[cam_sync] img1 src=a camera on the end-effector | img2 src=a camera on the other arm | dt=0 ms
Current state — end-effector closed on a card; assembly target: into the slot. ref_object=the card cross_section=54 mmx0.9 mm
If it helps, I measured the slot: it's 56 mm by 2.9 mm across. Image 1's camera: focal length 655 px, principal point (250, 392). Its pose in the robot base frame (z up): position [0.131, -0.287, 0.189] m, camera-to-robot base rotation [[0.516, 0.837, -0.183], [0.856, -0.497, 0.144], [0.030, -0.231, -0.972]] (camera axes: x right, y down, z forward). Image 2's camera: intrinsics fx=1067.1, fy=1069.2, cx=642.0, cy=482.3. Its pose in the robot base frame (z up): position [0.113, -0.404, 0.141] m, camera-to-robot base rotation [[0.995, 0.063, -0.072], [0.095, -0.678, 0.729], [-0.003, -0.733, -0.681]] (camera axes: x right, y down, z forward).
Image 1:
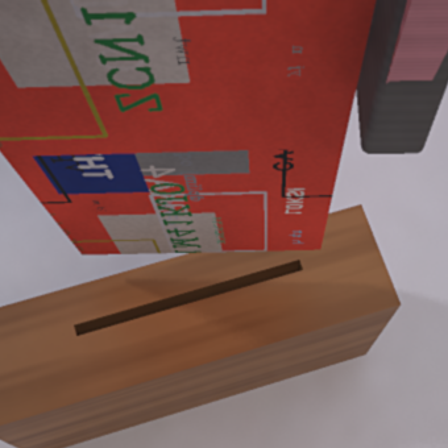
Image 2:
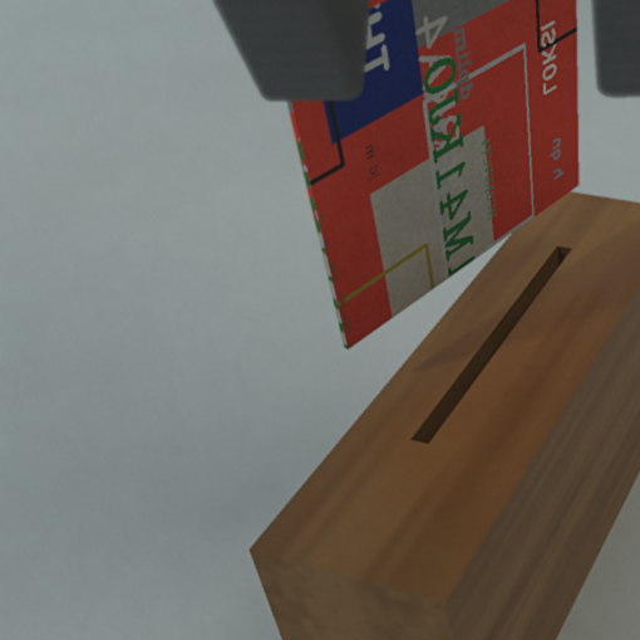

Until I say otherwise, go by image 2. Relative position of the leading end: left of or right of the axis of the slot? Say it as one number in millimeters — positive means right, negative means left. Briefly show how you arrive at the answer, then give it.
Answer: Leading end at (471, 260), slot at (500, 333)
Gap along the axis ≈ 9.4 mm
Pushed straight in, it lands at (478, 310)
Its miss has a component of 19.2 px left
Scale that way ≈ 6.2 px/mm
Offset = 19.2 / 6.2 = 3.1 mm
So: -3.1
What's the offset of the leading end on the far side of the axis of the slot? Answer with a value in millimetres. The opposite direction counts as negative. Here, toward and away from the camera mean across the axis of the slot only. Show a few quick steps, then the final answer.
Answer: Image 2: leading end at (471, 260), slot at (500, 333)
Image 1: leading end at (200, 250), slot at (190, 297)
Let g be the gap along the axis, d the offset away from image 2's camera, and s the offset to the right in image 2
s ≈ -3.1 mm
In image 2 it looks 11.9 mm out along the axis: 0.82 g + 0.57 d + 0.01 s = 11.9
In image 1 it looks 4.0 mm across the axis (right is positive): 0.8 d + 0.6 s = 4.0
Solving: g = 9.5 mm, d = 7.3 mm
So: +7.3
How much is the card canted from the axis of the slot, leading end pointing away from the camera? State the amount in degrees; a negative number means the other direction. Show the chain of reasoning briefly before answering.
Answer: If it were straight, the card would be seen about 59° from end-on
It's seen about 54° from end-on
Its top leans 59 - 54 = 5° toward the camera, so its leading end points away from the camera
So: +5
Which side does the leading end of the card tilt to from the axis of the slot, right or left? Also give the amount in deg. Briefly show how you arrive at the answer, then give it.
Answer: Leading end at (471, 260)
30 mm back along its center line: (452, 81)
If it were straight, that would be at (447, 71)
The difference has a component of 4.2 px right
At about 7.28 px/mm, that's 4.2 / 7.28 = 0.6 mm
Its top leans asin(0.6 / 30) = 1° that way, so its leading end points left
So: Left, 1°
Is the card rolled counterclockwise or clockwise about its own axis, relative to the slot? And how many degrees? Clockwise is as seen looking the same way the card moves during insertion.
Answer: Clockwise, 17°
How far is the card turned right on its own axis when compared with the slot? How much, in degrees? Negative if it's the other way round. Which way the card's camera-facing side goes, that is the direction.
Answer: -17
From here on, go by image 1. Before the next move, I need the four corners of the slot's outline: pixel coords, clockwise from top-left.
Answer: (73, 325), (299, 259), (303, 270), (76, 336)
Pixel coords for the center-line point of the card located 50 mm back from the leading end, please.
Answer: (167, 131)
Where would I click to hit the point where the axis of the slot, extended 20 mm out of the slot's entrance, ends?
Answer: (184, 261)
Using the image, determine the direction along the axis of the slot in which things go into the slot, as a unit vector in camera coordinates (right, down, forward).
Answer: [-0.03, 0.23, 0.97]
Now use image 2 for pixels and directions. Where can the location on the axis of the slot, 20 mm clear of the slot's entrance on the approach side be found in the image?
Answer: (487, 221)
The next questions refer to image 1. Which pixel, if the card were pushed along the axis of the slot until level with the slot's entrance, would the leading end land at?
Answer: (202, 268)
